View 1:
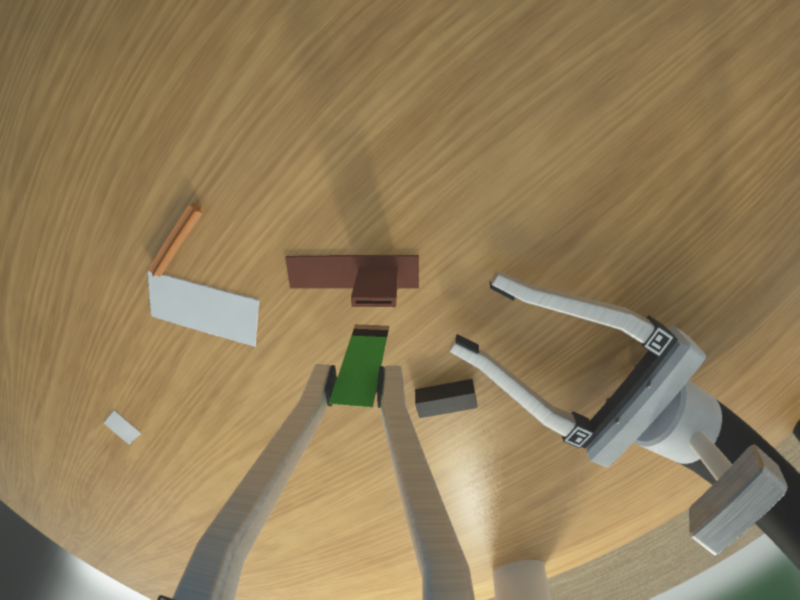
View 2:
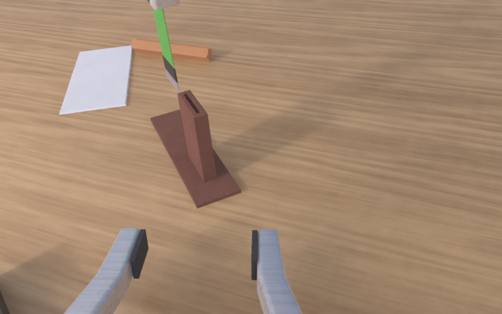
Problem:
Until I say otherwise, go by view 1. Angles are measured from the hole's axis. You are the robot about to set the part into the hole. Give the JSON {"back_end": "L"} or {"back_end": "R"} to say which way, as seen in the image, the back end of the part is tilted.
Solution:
{"back_end": "L"}

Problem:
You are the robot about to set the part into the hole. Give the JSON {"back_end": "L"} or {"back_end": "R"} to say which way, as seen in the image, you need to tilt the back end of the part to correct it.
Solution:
{"back_end": "R"}

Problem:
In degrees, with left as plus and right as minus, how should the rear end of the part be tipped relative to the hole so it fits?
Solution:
-4°

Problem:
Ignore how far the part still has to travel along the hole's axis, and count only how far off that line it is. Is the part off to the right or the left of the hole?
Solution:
It's off to the right.

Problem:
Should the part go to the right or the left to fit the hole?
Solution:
It should go to the left.

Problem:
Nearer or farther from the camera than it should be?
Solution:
farther

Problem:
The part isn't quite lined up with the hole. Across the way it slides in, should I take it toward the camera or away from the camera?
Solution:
toward

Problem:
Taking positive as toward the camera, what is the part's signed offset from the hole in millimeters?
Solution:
-6.5 mm
